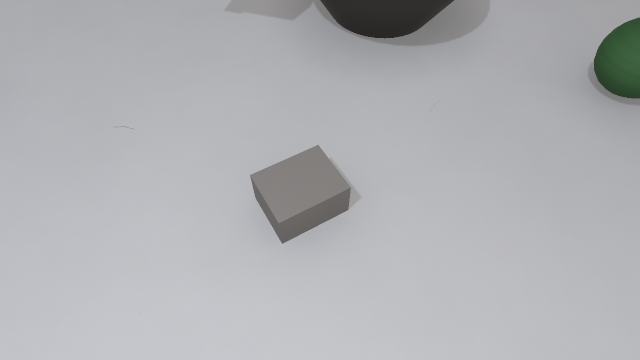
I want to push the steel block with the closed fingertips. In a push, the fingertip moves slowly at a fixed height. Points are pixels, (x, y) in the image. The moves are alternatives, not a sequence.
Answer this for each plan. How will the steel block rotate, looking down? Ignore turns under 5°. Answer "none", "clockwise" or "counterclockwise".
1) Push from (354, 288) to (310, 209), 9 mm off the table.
none
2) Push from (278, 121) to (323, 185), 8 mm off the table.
clockwise
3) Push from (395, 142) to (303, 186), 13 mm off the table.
none
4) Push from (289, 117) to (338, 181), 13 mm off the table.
clockwise
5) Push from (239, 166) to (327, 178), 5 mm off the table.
clockwise
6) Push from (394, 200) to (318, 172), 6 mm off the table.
counterclockwise
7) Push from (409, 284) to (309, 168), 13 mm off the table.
counterclockwise
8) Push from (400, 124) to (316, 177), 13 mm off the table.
none
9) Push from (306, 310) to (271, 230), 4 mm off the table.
clockwise
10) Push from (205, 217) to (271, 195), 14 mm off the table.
none
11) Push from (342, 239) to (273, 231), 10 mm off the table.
clockwise
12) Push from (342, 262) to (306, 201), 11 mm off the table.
none
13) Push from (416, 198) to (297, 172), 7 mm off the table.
counterclockwise
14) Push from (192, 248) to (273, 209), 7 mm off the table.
none
